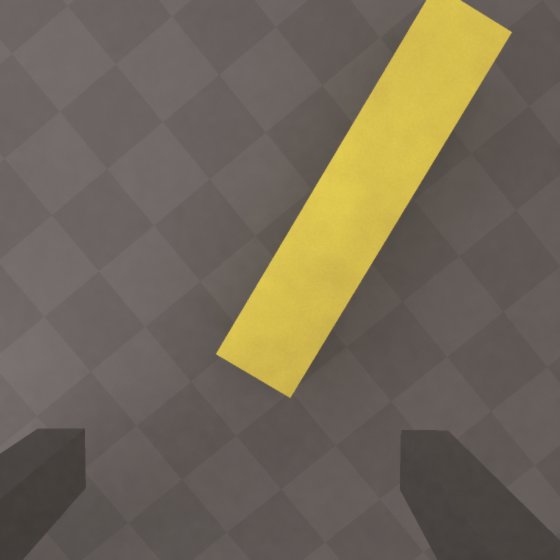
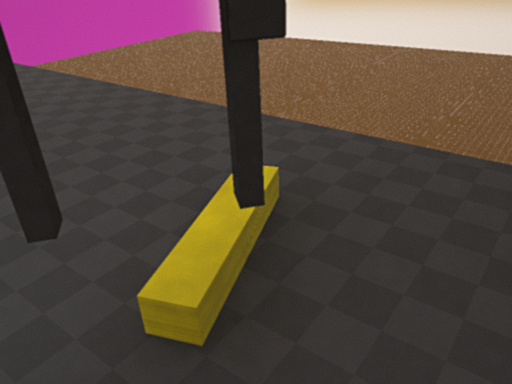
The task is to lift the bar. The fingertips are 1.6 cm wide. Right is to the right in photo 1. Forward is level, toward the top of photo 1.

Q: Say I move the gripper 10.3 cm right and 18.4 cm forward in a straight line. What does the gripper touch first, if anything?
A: Nothing
